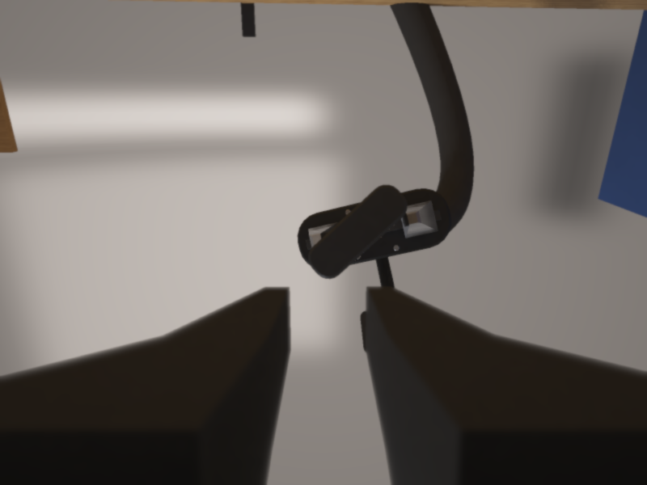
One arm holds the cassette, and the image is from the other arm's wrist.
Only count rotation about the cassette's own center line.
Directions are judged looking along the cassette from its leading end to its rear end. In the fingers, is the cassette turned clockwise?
No
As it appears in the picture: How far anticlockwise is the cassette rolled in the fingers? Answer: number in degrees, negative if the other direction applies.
30
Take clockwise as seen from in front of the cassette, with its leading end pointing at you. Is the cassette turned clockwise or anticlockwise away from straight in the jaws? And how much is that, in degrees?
30° anticlockwise
